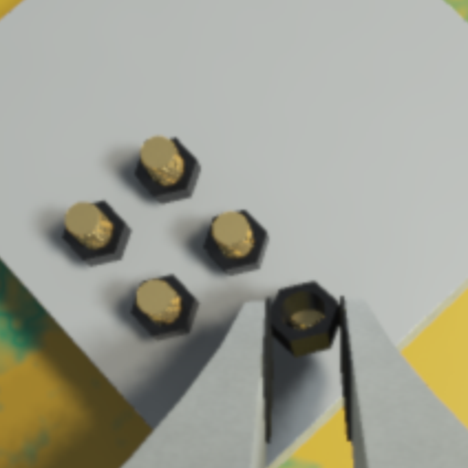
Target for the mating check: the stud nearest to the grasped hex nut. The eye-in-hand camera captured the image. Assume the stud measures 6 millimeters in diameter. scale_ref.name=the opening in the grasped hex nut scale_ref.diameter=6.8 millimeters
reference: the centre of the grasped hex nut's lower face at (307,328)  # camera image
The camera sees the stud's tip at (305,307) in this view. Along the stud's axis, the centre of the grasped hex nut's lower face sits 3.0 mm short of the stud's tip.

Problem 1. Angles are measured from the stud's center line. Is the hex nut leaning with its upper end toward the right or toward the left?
Its upper end is leaning toward the left.
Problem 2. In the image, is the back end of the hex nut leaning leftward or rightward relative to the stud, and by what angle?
Leftward, 6°
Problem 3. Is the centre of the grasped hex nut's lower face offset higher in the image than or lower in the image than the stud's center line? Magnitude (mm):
3.8 mm lower
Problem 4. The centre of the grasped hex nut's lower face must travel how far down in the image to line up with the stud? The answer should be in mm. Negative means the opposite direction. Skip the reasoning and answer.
-3.8
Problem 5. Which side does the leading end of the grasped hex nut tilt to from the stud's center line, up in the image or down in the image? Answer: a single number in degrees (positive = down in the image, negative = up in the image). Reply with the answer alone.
23
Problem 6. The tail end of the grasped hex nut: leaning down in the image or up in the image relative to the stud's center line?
Up
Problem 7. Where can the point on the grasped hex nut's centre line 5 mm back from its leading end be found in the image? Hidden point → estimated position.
(302,310)
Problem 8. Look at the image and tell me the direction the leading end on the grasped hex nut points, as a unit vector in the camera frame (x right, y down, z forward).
[0.14, 0.55, 0.82]
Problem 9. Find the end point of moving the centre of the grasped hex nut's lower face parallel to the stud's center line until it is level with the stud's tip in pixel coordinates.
(308,331)
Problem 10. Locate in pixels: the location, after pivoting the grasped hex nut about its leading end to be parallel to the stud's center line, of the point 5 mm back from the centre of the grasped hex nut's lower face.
(306,322)
